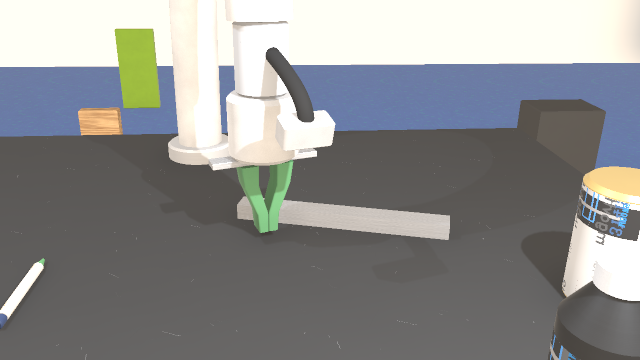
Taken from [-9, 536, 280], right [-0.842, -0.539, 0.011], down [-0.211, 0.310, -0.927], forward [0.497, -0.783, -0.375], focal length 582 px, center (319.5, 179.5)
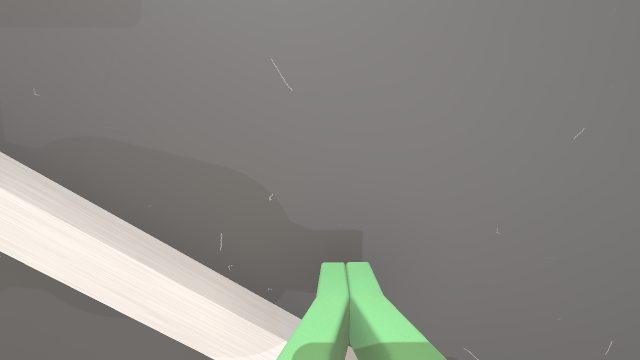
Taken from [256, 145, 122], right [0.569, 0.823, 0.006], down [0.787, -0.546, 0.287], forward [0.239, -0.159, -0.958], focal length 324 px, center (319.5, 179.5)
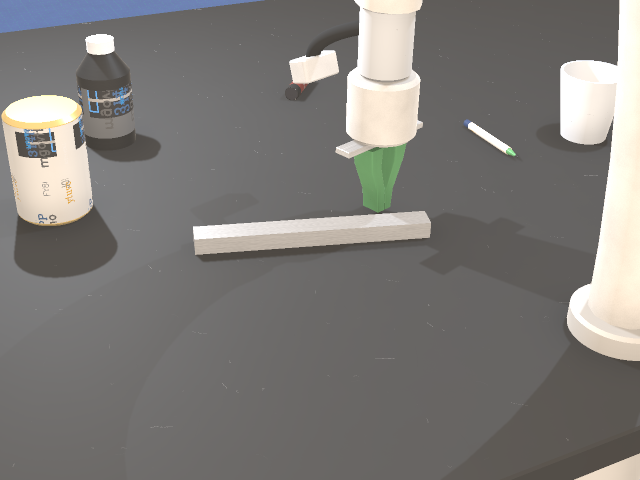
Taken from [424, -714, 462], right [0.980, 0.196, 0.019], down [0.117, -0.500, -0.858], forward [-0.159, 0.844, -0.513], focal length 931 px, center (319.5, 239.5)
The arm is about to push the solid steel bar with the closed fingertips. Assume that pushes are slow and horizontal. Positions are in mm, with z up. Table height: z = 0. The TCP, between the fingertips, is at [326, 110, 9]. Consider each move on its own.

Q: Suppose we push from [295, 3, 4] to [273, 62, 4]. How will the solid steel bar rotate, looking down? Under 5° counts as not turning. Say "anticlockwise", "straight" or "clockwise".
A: anticlockwise

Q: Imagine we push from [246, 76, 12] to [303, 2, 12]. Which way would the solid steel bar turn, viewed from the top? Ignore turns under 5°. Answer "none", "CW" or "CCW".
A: CCW

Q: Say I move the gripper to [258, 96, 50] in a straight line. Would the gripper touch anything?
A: No

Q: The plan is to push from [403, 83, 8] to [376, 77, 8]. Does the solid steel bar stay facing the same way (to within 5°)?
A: Yes.

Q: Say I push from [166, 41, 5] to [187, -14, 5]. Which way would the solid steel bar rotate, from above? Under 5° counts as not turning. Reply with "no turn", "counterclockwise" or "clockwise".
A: counterclockwise

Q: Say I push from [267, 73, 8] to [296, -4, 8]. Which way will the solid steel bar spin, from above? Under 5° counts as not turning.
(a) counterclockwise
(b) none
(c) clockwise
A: c

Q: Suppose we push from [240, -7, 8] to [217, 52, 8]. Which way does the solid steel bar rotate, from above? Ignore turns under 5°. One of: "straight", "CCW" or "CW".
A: CW

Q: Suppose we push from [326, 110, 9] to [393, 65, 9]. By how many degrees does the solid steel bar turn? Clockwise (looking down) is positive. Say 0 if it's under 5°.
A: 16

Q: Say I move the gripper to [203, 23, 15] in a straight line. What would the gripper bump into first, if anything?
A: The solid steel bar

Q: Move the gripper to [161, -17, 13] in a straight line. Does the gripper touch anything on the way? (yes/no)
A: yes

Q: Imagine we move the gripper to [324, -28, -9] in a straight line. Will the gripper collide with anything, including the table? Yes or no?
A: Yes

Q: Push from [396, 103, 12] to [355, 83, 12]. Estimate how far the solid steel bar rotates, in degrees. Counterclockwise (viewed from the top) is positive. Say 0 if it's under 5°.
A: 0

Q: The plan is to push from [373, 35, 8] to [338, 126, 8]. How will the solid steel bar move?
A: It slides, and turns counterclockwise by about 30° (seen from above).

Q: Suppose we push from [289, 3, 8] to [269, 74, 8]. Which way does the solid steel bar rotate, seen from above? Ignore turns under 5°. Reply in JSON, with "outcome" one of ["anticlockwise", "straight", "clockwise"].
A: {"outcome": "anticlockwise"}

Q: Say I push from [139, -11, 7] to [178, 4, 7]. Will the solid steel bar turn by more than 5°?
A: No.
